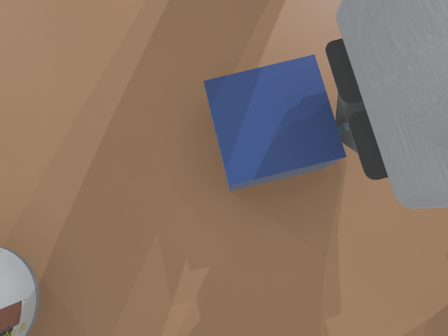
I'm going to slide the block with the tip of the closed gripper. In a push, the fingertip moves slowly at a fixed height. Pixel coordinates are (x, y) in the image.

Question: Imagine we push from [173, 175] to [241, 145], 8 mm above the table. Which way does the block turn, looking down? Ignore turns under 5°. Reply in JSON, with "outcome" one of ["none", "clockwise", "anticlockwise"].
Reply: {"outcome": "none"}
